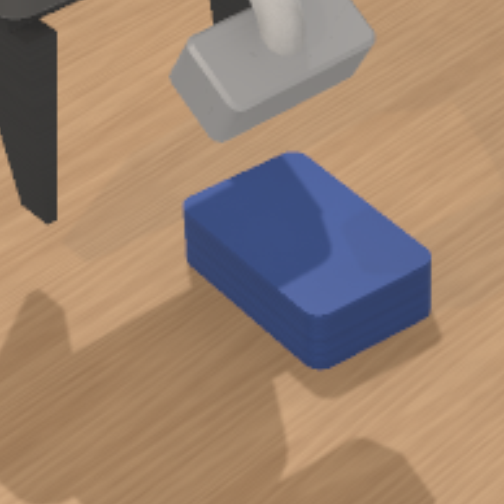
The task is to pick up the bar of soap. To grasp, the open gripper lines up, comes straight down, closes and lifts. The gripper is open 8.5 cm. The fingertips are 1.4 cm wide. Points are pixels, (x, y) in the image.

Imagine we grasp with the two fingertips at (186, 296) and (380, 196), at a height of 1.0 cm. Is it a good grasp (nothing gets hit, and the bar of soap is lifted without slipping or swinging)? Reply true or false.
true
